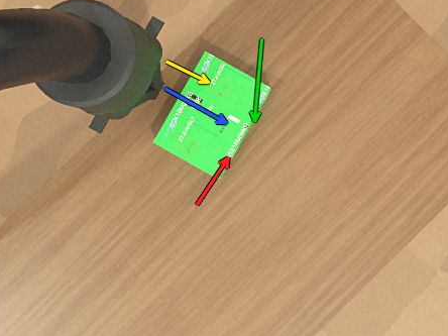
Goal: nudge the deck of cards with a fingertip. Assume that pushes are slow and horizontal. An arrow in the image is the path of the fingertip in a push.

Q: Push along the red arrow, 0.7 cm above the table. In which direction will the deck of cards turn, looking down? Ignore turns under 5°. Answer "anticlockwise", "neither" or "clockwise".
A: anticlockwise
